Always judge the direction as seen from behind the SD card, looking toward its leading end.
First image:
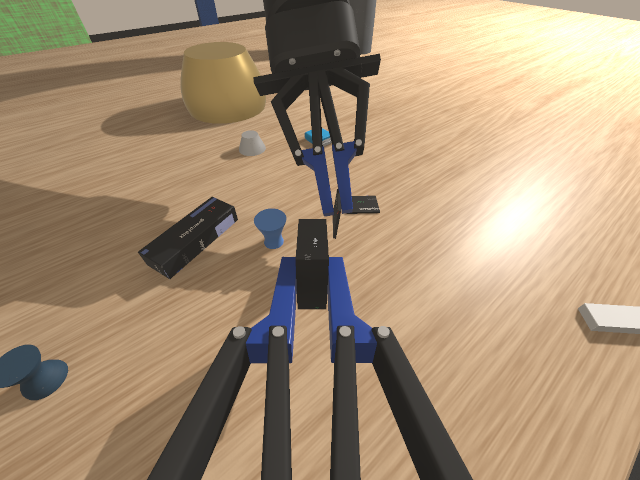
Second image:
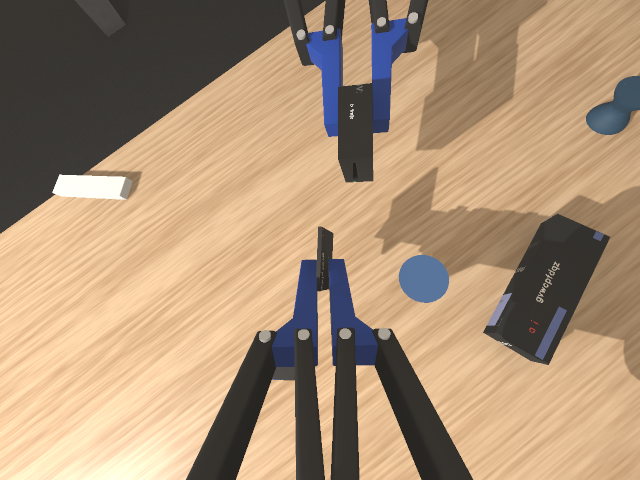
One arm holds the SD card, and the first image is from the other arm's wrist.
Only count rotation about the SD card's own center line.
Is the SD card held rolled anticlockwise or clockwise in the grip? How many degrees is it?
anticlockwise, 15.5 degrees

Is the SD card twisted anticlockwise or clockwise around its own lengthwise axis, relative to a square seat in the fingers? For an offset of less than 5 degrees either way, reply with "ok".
anticlockwise
